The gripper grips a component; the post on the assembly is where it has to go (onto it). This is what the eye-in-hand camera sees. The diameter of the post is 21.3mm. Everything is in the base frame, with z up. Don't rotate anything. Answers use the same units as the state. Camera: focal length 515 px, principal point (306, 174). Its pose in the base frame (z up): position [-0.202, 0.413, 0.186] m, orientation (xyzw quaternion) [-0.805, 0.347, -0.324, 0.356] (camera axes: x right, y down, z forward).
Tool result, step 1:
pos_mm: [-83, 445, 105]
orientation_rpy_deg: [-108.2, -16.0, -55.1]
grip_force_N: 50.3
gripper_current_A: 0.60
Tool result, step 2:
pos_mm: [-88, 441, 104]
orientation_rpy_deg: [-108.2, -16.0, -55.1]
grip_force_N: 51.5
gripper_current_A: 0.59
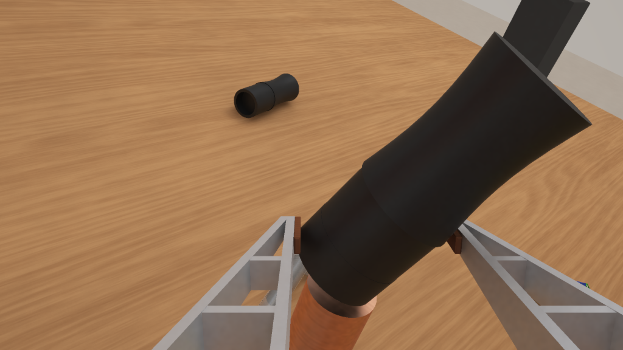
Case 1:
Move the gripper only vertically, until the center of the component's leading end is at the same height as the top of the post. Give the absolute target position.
[-88, 441, 94]

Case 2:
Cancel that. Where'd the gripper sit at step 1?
[-83, 445, 105]

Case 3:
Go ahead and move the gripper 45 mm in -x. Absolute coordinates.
[-133, 441, 104]
